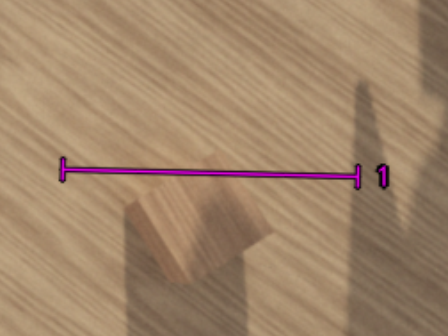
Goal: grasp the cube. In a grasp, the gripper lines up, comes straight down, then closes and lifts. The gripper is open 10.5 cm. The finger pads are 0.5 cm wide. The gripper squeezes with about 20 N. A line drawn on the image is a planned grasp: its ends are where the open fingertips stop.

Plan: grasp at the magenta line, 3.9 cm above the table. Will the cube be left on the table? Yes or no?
Yes
